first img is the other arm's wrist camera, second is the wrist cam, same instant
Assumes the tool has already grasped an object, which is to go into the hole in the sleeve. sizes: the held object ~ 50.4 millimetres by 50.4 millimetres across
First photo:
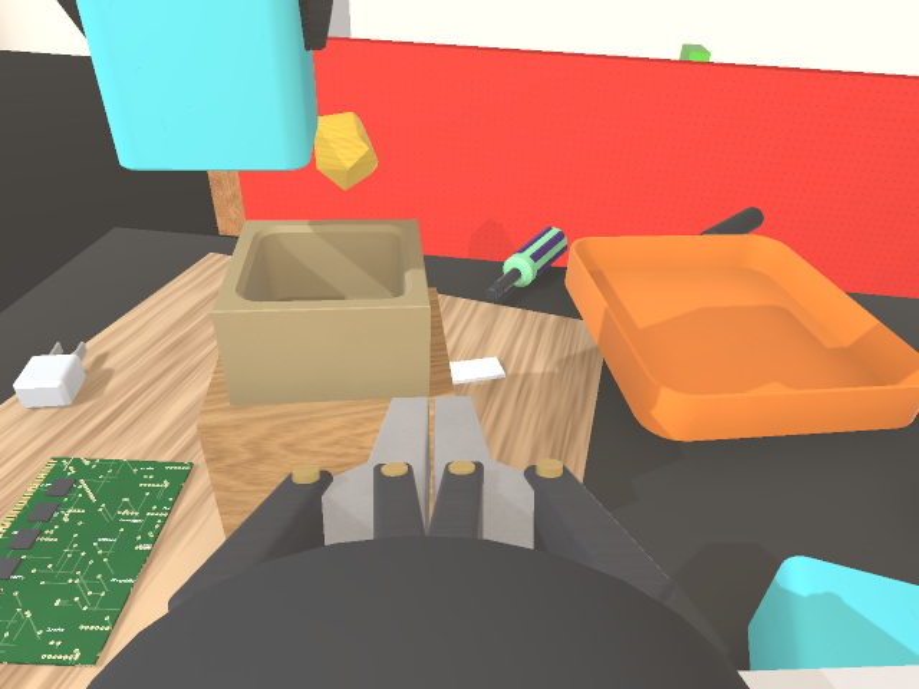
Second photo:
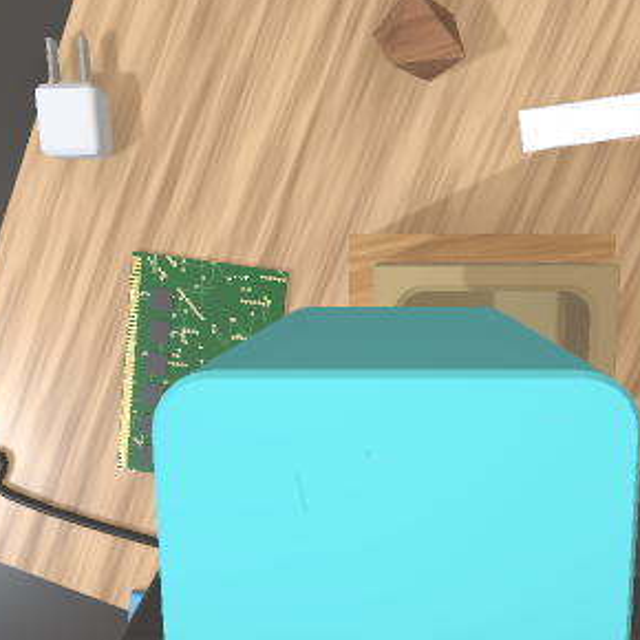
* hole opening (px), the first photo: (328, 258)
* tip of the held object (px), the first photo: (229, 142)
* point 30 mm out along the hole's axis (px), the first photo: (321, 173)
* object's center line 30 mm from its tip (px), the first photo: (211, 32)
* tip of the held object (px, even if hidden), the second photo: (397, 422)
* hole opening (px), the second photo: (494, 386)
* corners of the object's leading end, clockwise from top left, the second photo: (281, 309), (512, 309), (506, 529), (287, 529)
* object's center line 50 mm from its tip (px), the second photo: (397, 500)
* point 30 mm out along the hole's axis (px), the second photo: (511, 410)
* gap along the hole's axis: 39.9 mm
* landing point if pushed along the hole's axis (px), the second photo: (397, 388)
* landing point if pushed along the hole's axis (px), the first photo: (248, 260)
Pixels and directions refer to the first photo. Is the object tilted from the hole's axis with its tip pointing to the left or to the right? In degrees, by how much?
0°
